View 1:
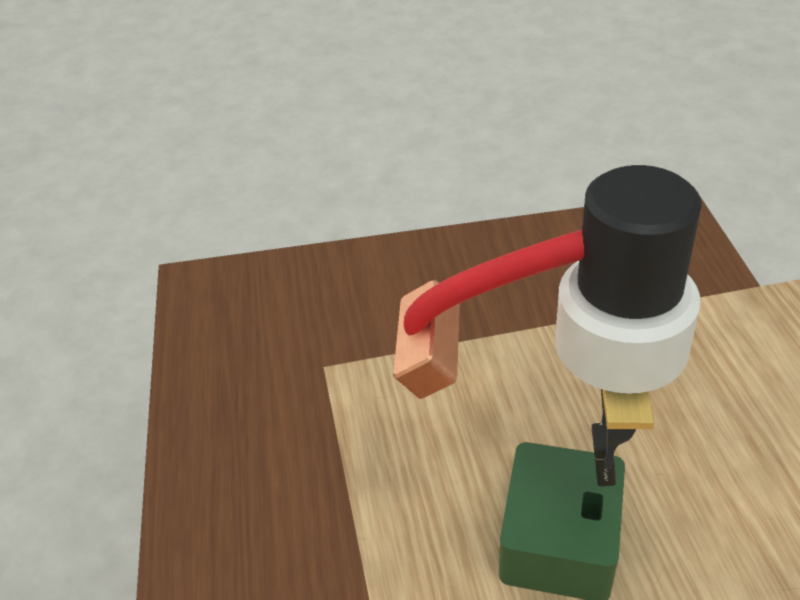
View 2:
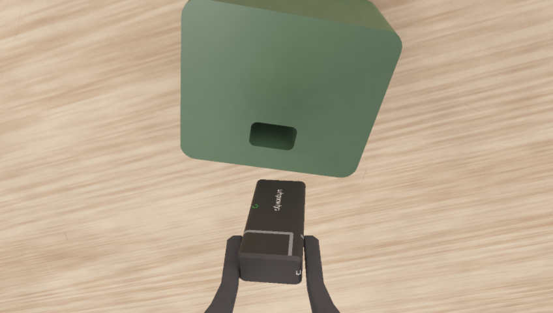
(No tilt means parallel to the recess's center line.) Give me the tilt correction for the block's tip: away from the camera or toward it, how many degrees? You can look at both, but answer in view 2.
Toward the camera, 9°
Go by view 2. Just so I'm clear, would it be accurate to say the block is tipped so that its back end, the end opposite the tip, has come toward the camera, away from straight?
Yes
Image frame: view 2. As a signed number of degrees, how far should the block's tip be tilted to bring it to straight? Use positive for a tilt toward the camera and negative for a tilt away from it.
+9°
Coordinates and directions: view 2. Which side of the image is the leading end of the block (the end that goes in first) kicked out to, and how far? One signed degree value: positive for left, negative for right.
-5°
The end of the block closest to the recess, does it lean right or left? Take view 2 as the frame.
It leans right.
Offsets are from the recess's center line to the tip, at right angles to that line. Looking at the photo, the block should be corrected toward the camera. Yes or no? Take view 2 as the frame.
Yes
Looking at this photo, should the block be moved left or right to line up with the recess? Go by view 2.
It should be moved left.
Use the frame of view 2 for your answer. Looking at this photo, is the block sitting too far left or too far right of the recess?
It's sitting too far right.
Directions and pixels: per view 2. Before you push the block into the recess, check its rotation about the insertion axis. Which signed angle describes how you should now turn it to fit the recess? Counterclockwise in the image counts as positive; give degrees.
-10°
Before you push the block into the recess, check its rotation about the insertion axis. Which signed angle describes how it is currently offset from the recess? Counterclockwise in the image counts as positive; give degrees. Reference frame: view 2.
+10°
